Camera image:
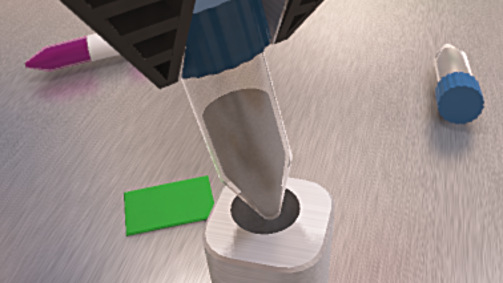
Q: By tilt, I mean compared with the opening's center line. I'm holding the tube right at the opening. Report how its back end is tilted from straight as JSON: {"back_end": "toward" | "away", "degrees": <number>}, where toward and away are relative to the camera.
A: {"back_end": "away", "degrees": 6}
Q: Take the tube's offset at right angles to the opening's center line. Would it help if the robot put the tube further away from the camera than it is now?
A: Yes
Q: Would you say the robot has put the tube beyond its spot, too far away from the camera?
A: No
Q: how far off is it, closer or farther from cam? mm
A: closer, 4.7 mm
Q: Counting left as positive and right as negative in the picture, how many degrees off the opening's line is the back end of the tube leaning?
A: 12°
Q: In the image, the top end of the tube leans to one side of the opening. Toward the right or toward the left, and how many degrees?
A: Toward the left, 12°
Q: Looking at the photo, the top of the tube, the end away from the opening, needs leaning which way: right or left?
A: right
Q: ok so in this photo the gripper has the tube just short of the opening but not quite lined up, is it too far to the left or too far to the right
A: too far to the right
